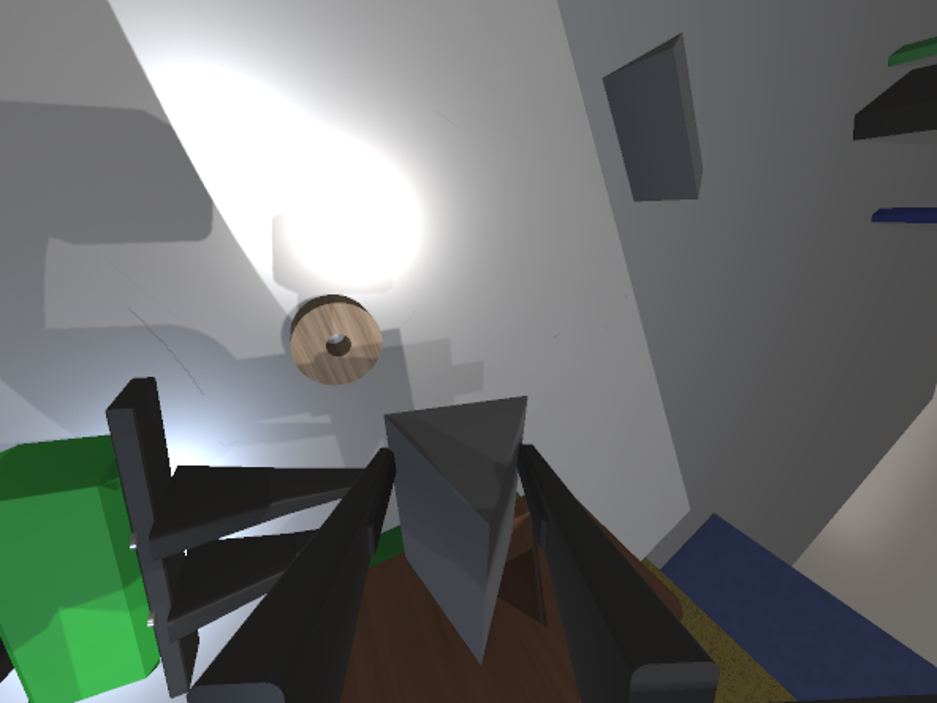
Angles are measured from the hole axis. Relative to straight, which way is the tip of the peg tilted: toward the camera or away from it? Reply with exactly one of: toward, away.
away
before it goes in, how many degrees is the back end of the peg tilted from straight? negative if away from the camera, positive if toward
+11°
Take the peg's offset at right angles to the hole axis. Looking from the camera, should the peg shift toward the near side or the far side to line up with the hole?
Far side
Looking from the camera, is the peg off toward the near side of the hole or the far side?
Near side
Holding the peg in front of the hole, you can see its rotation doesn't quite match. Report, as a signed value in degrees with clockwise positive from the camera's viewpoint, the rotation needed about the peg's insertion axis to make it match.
-15 degrees
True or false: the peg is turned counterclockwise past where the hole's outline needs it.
False
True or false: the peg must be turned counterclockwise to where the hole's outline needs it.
True
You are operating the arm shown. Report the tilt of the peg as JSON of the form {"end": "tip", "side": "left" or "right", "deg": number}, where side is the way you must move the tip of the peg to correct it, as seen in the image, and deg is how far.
{"end": "tip", "side": "right", "deg": 5}
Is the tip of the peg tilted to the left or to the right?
The tip is tilted to the left.
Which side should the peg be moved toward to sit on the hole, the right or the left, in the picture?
right
